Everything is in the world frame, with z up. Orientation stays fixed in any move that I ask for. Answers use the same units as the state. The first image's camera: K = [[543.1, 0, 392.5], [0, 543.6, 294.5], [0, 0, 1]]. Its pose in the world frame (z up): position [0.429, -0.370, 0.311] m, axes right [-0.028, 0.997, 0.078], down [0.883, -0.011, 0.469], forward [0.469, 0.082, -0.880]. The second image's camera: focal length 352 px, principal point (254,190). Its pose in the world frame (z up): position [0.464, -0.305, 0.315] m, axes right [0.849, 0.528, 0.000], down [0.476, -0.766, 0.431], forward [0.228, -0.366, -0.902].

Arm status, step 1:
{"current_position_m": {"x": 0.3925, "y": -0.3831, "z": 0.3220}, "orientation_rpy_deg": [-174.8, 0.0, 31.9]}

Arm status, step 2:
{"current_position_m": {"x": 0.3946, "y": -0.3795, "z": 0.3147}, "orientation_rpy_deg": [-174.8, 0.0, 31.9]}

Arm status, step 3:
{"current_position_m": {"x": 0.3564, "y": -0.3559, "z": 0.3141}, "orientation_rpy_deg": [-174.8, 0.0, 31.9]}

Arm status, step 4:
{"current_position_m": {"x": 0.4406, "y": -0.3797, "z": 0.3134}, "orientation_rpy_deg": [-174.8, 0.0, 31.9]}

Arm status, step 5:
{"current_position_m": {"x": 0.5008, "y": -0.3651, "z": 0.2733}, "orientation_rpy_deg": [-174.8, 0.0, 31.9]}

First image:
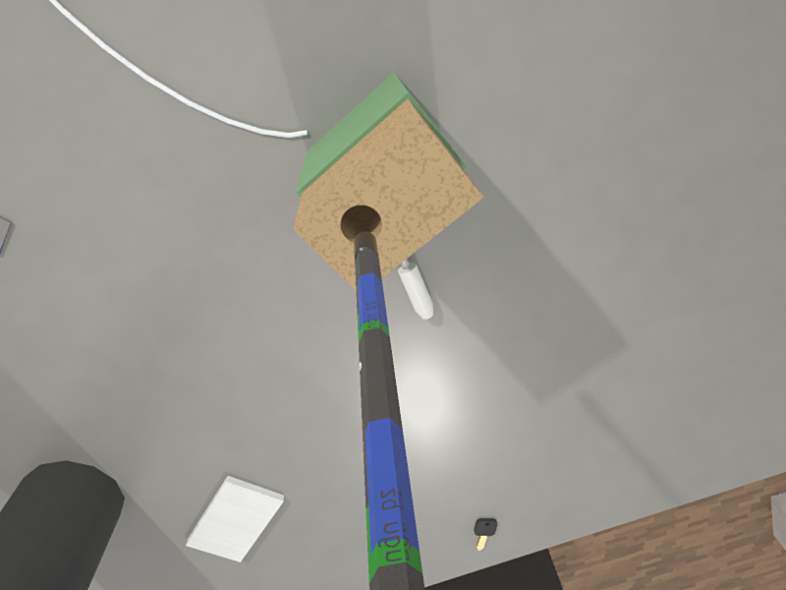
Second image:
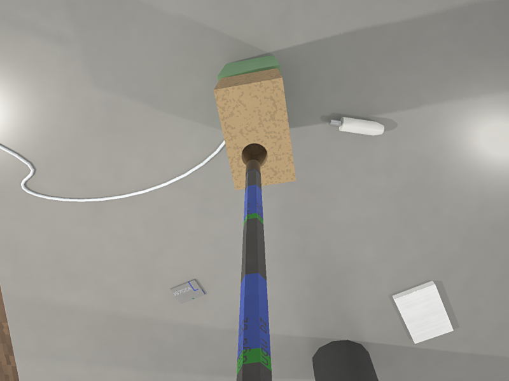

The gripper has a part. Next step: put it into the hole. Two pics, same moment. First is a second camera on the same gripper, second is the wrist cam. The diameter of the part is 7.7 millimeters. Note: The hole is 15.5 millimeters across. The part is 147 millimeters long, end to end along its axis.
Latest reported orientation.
[-174.8, 0.0, 31.9]
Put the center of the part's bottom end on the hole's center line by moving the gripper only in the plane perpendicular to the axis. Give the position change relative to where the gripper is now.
{"x": 0.0014, "y": -0.0008, "z": 0.0000}
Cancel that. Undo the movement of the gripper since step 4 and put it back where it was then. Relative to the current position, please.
{"x": -0.0602, "y": -0.0146, "z": 0.0401}
